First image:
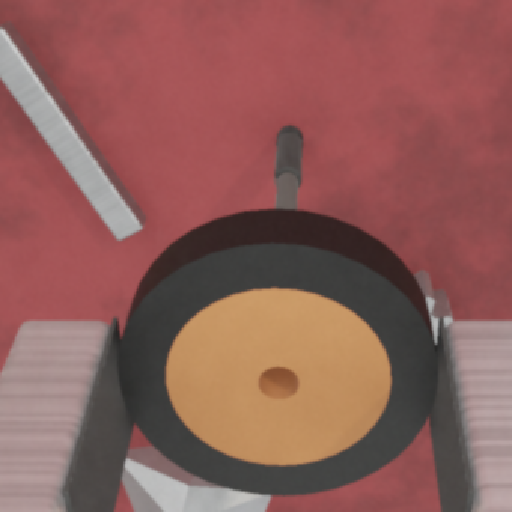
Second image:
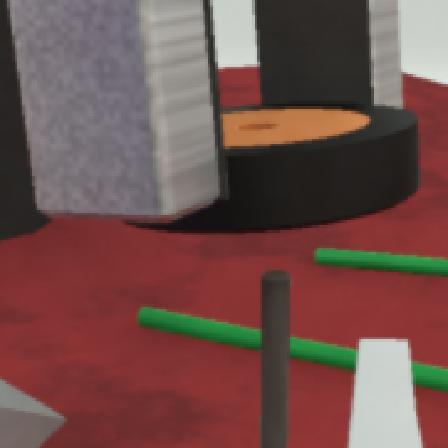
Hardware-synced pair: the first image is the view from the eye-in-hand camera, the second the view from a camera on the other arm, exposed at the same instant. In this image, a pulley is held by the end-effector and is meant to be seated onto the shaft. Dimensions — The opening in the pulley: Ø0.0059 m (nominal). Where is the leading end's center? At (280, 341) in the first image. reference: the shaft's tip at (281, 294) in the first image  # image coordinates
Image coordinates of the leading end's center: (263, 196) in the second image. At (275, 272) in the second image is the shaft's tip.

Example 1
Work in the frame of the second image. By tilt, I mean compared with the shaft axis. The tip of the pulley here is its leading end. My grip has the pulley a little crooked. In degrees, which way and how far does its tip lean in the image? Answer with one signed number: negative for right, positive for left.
-5°
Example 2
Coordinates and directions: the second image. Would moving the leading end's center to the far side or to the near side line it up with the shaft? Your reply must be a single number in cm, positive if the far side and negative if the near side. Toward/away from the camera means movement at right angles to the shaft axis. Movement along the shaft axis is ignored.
-0.08
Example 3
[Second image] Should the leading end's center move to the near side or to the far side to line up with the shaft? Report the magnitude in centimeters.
0.08 cm to the near side
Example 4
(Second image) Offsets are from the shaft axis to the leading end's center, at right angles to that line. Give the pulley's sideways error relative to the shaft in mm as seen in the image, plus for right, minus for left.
-2.0 mm
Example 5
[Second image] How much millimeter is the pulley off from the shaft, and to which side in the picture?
2.0 mm to the left
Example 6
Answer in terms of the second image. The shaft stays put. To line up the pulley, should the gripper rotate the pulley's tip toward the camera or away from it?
Rotate the tip 3° away from the camera.
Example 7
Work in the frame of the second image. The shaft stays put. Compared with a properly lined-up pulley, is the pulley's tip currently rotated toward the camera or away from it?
The tip is rotated 3° toward the camera.
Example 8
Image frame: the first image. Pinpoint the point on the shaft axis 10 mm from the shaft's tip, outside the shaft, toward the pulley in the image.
(279, 325)
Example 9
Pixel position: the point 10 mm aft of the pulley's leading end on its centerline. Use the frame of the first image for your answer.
(278, 382)
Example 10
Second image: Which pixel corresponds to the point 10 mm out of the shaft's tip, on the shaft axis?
(276, 206)
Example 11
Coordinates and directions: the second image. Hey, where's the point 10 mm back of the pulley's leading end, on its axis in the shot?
(257, 127)
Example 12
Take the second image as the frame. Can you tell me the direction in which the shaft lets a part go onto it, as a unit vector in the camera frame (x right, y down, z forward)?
[-0.03, 0.93, 0.36]
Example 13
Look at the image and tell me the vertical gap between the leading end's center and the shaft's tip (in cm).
1.13
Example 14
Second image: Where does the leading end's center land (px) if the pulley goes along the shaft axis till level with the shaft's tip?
(262, 270)
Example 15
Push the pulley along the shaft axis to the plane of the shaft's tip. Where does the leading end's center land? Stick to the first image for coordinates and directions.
(282, 306)
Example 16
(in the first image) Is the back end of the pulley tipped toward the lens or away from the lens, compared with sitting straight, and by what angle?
Away from the lens, 6°
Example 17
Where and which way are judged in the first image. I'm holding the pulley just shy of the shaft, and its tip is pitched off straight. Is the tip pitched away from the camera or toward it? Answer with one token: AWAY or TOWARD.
TOWARD
